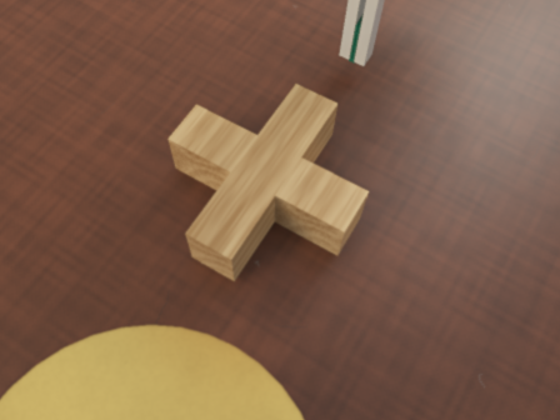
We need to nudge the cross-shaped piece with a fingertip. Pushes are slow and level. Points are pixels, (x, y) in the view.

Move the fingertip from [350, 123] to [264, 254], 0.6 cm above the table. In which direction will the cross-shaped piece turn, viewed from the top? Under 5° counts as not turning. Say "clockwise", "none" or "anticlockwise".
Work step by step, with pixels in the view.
In the view, it goes mostly down.
The center of mass is at [266, 179]. Projected to the push's height, it's at [266, 185].
The push's line passes right of the center of mass.
Pushing down, right of the center of mass, turns it clockwise.
Answer: clockwise
